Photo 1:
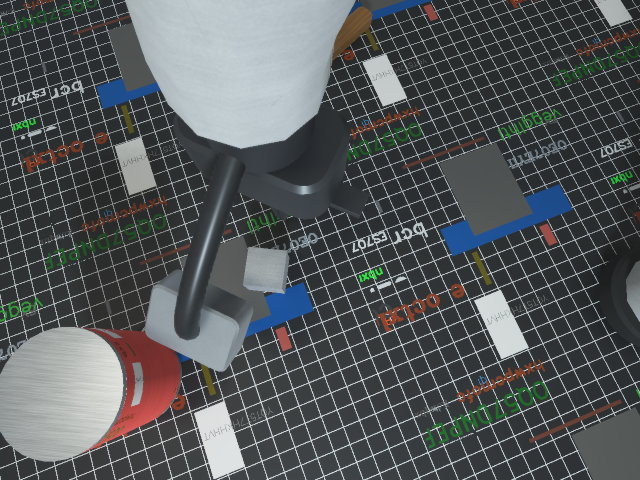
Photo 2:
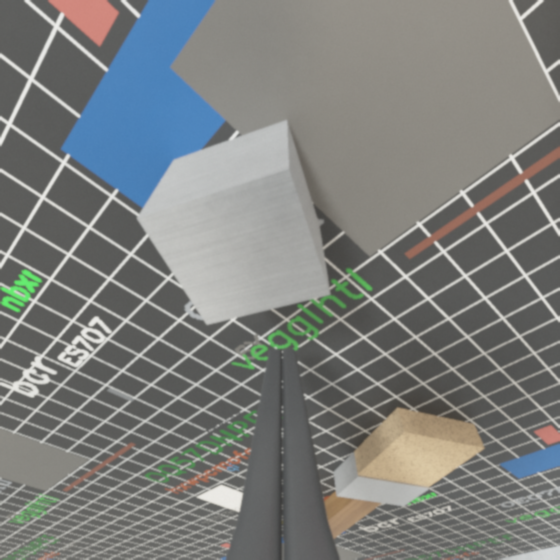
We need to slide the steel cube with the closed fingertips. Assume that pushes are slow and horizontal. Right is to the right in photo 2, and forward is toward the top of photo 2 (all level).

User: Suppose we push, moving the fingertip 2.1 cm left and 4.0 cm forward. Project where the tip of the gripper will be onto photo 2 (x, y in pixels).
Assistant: [204, 260]

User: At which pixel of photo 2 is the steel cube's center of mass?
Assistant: [246, 222]

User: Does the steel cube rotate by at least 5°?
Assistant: Yes
